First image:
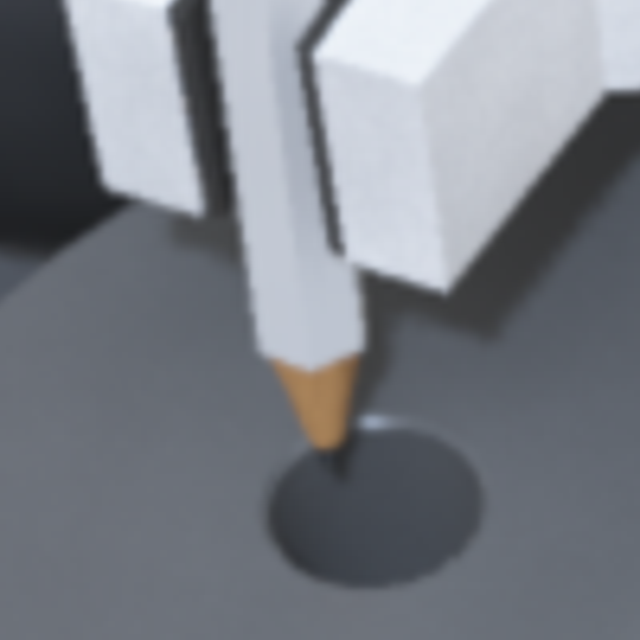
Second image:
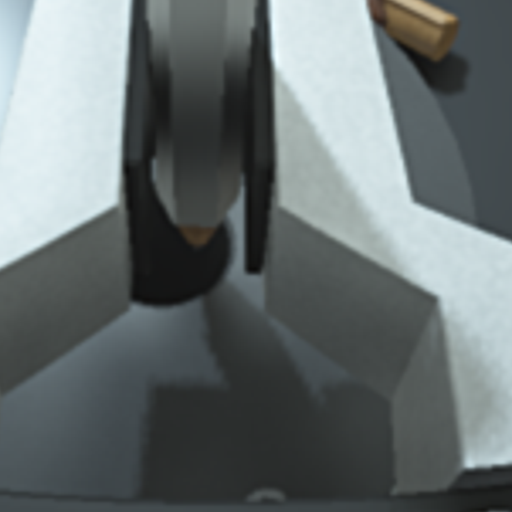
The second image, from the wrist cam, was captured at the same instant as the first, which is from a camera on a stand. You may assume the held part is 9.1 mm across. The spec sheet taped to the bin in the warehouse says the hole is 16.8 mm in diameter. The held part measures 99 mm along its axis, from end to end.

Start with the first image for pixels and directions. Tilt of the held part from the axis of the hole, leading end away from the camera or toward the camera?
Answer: Toward
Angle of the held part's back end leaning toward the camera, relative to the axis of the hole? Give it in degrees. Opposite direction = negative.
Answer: -2
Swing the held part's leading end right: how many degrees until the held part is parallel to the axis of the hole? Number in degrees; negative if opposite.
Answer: +1
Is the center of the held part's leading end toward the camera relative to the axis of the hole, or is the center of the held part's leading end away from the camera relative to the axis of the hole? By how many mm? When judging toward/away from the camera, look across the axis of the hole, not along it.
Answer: Away, 3.1 mm
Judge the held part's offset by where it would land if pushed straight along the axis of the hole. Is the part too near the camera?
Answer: No
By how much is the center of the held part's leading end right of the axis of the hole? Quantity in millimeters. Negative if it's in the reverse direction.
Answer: -3.1
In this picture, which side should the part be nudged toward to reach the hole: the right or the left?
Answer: It should be nudged toward the right.
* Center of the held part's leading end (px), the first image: [330, 468]
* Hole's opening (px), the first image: [375, 501]
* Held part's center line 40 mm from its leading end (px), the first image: [281, 84]
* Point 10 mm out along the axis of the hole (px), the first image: [362, 414]
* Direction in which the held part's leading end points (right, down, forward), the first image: [0.05, 0.63, 0.77]
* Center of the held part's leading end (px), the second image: [197, 247]
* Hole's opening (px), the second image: [162, 243]
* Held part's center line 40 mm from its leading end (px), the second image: [199, 79]
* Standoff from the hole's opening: 1.0 mm
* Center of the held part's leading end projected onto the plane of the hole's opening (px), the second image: [197, 250]
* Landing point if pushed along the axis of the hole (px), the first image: [331, 477]
